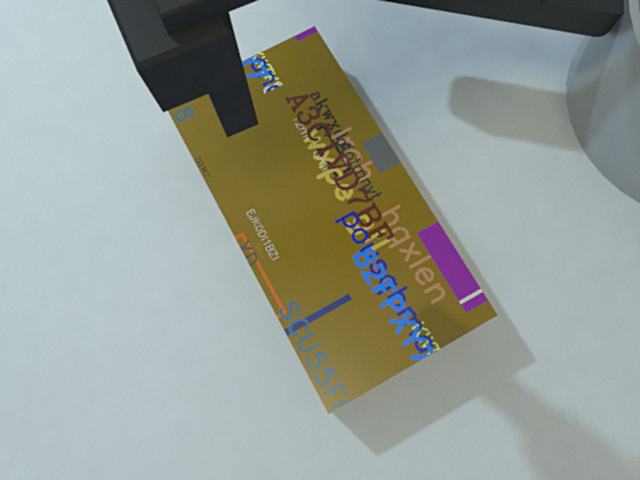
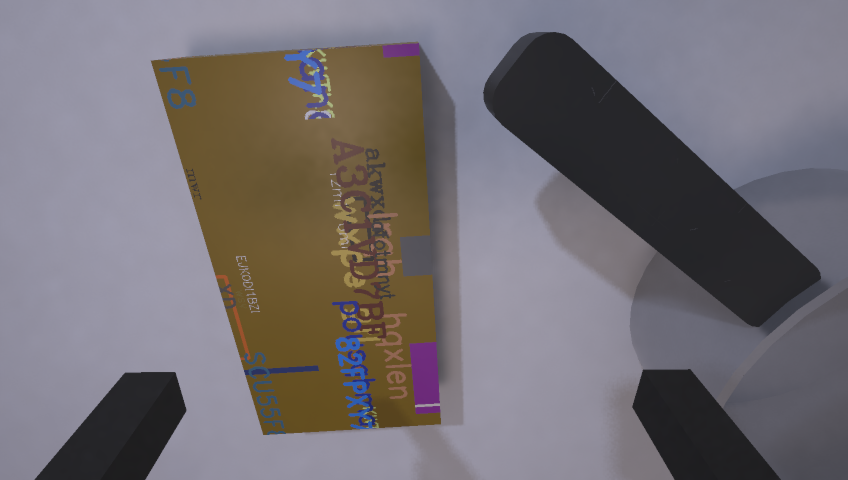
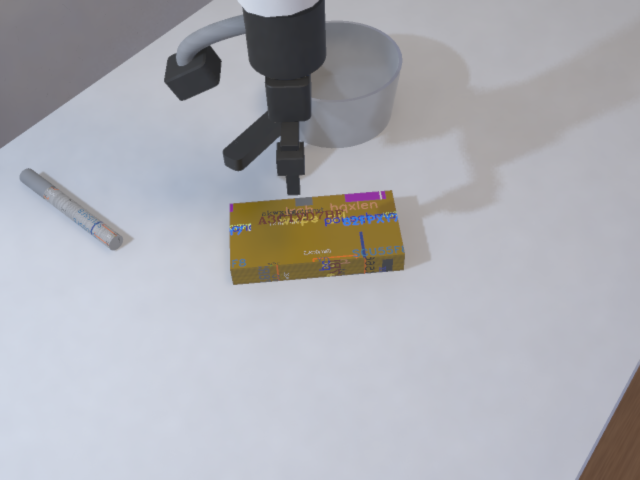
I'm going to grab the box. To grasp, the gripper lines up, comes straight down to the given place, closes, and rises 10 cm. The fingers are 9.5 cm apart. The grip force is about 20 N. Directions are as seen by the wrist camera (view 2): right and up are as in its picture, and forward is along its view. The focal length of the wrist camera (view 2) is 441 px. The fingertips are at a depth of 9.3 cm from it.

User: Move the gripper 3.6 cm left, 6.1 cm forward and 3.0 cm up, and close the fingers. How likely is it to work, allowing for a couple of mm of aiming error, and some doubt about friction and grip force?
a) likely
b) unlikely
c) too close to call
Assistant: c

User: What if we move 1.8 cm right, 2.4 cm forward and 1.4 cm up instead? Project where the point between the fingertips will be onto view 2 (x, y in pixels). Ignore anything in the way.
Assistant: (481, 303)

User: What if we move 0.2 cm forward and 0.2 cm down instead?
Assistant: (412, 390)

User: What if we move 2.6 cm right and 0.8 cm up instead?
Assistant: (537, 346)
